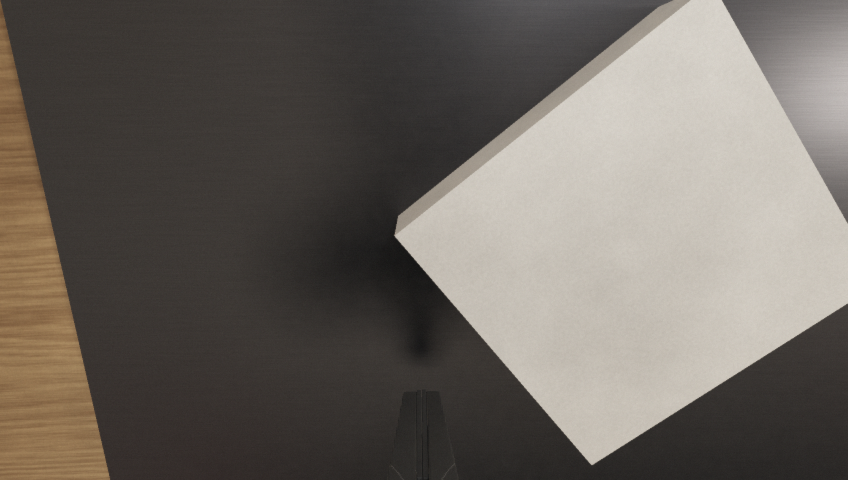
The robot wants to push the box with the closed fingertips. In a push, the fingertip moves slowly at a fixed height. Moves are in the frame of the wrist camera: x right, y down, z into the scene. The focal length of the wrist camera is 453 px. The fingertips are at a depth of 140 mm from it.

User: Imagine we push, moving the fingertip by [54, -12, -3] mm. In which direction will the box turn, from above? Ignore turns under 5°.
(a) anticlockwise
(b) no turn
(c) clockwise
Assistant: a

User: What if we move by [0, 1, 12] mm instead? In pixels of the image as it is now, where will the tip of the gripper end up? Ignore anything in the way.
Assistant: [421, 390]

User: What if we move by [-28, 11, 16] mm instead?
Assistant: [340, 414]

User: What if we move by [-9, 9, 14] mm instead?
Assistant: [395, 412]
